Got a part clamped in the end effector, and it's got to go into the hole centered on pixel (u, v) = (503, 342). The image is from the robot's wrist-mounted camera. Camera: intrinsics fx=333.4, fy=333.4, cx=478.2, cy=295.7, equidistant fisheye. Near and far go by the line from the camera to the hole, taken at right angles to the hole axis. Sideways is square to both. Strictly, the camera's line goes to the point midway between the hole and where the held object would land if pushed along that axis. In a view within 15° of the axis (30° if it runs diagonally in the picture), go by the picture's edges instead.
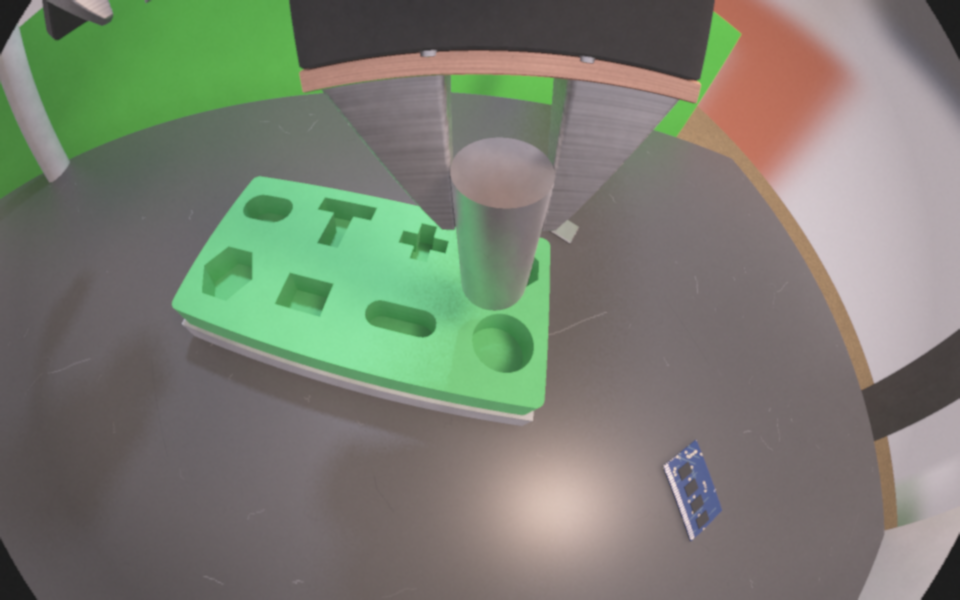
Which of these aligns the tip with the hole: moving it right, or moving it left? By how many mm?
Right, 17.9 mm
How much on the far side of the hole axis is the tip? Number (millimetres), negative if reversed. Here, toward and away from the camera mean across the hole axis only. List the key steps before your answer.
Tip at [493, 280], hole at [503, 342]
Gap along the axis ≈ 30.2 mm
Pushed straight in, it lands at [478, 313]
Its miss has a component of 11.8 px away from the camera
Scale that way ≈ 1.77 px/mm
Offset = 11.8 / 1.77 = 6.7 mm
=> 6.7
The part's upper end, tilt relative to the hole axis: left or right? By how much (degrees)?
Left, 8°
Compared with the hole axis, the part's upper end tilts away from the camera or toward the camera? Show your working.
Tip at [493, 280]
50 mm back along its center line: [500, 202]
If it were straight, that would be at [534, 193]
The difference has a component of 20.4 px toward the camera
At about 2.06 px/mm, that's 20.4 / 2.06 = 9.9 mm
Its upper end leans asin(9.9 / 50) = 11° that way, so its tip points away from the camera
=> Toward
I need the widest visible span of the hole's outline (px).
64 px
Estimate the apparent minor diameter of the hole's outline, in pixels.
56 px
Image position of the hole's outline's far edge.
[516, 318]
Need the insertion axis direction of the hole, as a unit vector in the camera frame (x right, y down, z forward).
[-0.22, 0.51, 0.83]
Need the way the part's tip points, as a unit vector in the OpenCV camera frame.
[0.00, 0.42, 0.91]
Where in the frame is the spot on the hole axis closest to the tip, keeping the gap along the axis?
[524, 313]
